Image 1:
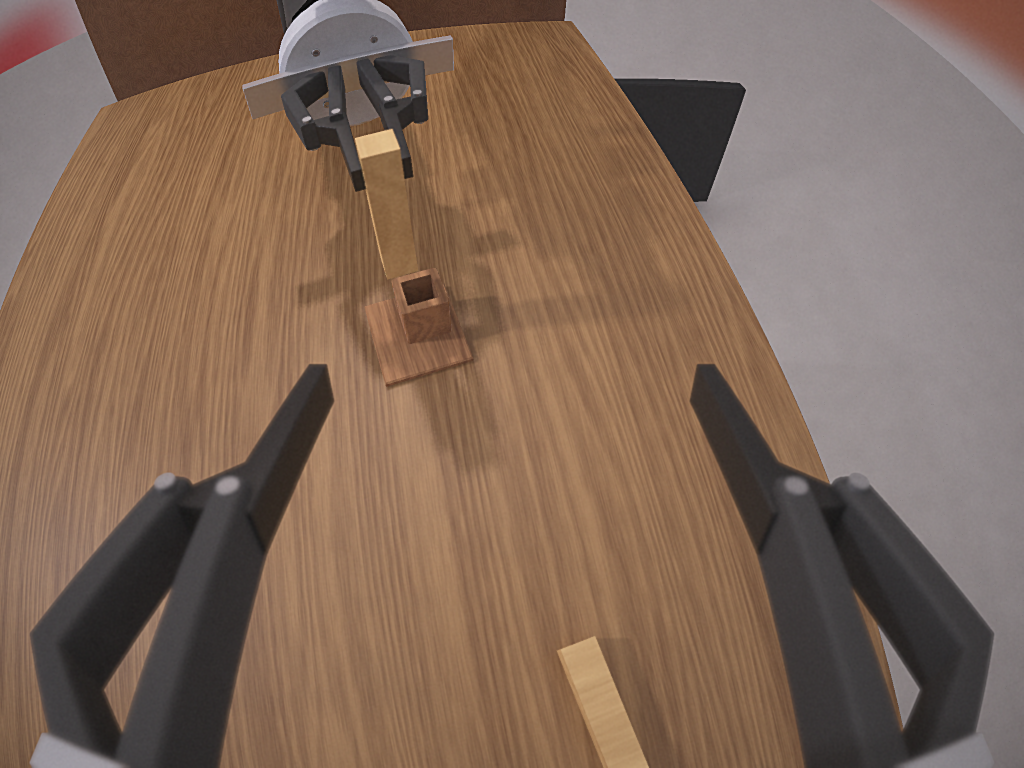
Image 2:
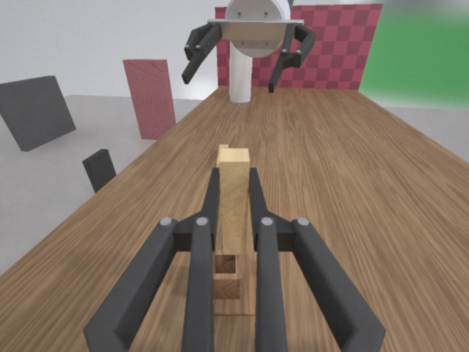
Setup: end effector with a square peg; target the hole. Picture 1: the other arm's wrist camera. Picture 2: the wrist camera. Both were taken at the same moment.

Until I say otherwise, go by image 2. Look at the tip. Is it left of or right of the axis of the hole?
Right
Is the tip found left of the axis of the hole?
No
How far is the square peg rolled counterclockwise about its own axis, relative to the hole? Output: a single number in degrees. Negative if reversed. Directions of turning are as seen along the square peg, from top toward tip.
0.0
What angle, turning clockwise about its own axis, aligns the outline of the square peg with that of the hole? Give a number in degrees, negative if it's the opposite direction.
0.0
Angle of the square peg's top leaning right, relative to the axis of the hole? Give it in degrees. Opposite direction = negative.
-0.1
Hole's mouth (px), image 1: (419, 289)
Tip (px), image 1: (399, 264)
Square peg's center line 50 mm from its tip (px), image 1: (385, 192)
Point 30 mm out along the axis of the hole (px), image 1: (413, 253)
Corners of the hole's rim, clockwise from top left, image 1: (400, 282), (430, 274), (438, 297), (407, 305)
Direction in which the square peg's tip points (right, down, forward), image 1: [-0.03, 0.50, 0.87]
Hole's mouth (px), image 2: (224, 263)
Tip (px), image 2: (234, 245)
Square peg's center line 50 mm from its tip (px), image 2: (234, 193)
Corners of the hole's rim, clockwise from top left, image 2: (214, 254), (235, 254), (235, 273), (213, 273)
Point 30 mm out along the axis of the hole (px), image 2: (223, 238)
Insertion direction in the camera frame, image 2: [0.00, 0.85, 0.53]
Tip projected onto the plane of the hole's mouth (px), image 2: (234, 264)
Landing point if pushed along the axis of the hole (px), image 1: (404, 292)
